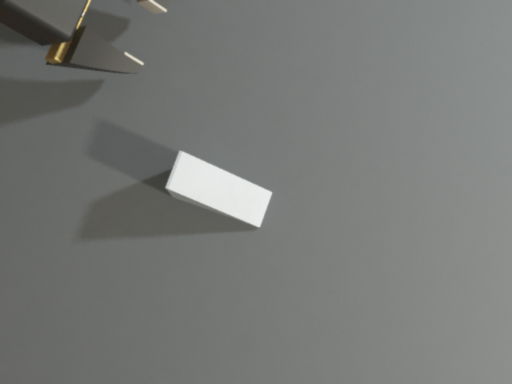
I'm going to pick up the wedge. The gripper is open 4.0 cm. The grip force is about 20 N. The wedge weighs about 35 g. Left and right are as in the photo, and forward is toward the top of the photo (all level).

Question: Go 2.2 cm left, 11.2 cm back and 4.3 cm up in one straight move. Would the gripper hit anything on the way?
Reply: No.
